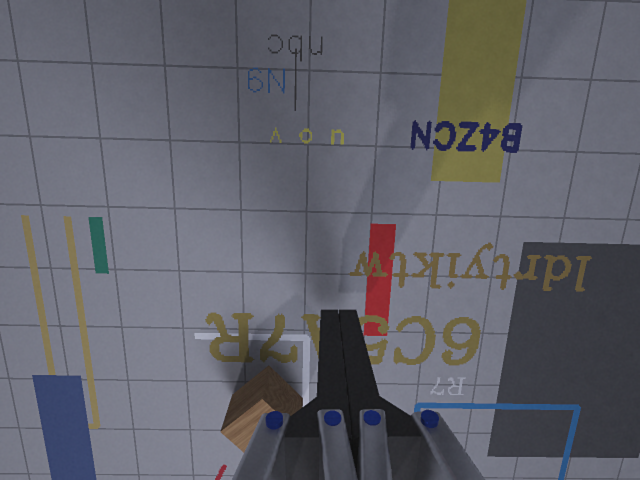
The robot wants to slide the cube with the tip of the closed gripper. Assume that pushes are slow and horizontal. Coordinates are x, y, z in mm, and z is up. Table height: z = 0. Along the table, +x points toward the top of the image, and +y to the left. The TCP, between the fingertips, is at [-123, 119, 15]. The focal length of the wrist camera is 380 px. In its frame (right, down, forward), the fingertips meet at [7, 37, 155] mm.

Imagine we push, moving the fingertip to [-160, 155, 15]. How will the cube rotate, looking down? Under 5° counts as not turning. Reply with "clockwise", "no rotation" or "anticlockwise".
anticlockwise

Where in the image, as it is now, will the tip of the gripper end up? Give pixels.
[252, 409]
